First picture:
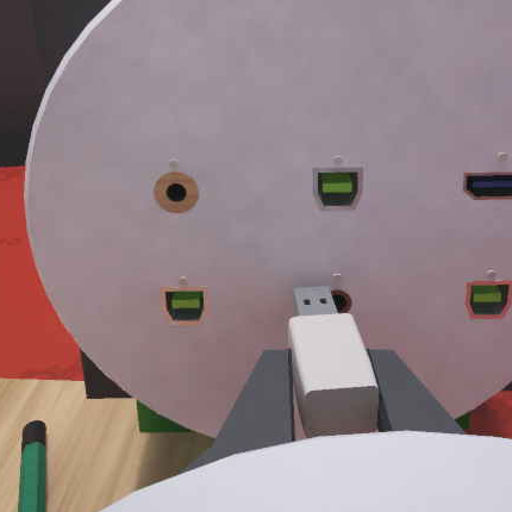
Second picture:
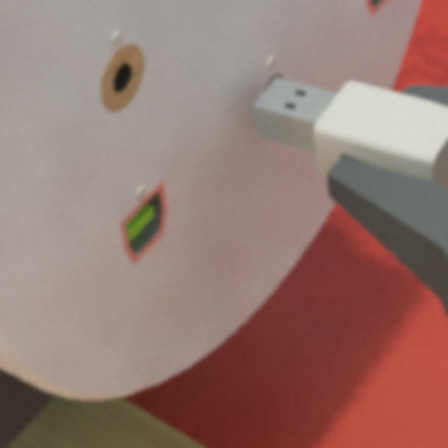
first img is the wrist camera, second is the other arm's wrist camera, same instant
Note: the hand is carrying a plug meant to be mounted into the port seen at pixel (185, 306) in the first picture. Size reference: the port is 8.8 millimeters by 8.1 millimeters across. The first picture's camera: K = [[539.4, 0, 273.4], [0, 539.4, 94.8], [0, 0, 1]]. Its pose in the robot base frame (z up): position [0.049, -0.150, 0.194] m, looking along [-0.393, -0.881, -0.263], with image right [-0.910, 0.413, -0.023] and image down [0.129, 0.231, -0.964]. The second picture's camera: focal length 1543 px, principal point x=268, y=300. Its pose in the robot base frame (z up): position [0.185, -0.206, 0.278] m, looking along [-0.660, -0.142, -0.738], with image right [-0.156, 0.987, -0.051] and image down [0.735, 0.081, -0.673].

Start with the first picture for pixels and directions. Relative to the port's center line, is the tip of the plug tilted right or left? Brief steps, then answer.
Tip at x=310, y=300
30 mm back along its center line: x=339, y=404
If it were straight, that would be at x=321, y=410
The difference has a component of 16.9 px right
At about 5.76 px/mm, that's 16.9 / 5.76 = 2.9 mm
Its back end leans asin(2.9 / 30) = 6° that way, so its tip points left
Answer: Left

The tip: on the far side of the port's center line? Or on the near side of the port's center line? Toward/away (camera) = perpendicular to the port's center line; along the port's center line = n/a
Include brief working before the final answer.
The first picture: tip at x=310, y=300, port at x=185, y=306
The second picture: tip at x=265, y=109, port at x=145, y=225
Let g be the gap along the axis, d the offset away from the first picture's camera, and s the offset to the right in the first picture
s ≈ 28.7 mm
In the first picture it looks -6.7 mm out along the axis: 0.61 g + 0.78 d - 0.14 s = -6.7
In the second picture it looks 9.9 mm out along the axis: 0.87 g + 0.36 d + 0.33 s = 9.9
Solving: g = 2.8 mm, d = -5.7 mm
Answer: Near side

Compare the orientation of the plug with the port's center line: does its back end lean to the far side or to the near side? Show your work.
Tip at x=310, y=300
30 mm back along its center line: x=339, y=404
If it were straight, that would be at x=321, y=410
The difference has a component of 6.4 px to the near side
At about 4.72 px/mm, that's 6.4 / 4.72 = 1.4 mm
Its back end leans asin(1.4 / 30) = 3° that way, so its tip points to the far side
Answer: Near side
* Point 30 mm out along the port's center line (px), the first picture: x=158, y=412
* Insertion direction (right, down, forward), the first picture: [0.00, -0.26, 0.96]
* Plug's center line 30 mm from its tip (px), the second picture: x=437, y=156
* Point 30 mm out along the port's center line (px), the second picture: x=311, y=300
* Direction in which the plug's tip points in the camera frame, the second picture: [-0.88, -0.29, 0.37]
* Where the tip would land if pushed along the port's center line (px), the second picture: x=250, y=103
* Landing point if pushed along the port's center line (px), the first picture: x=309, y=293
